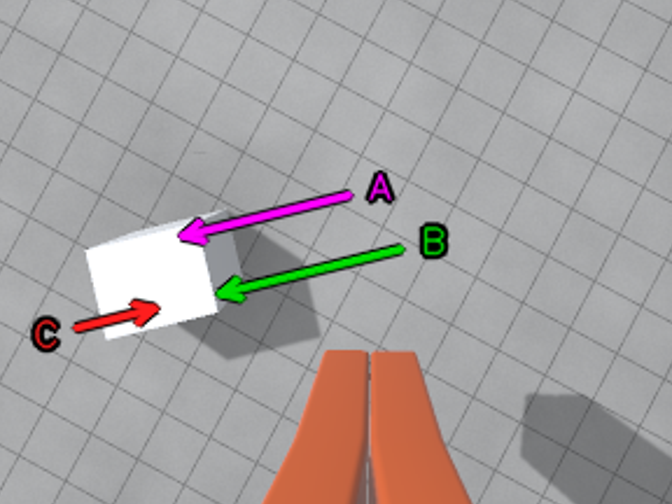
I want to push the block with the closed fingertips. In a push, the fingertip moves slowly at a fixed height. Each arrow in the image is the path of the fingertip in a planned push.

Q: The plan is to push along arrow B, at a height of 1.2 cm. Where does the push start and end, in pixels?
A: From (400, 249) to (221, 293)

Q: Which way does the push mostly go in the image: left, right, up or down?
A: left

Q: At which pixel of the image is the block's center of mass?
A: (171, 268)

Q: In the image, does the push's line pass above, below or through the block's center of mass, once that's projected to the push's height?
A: Below it

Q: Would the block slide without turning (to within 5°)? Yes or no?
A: No
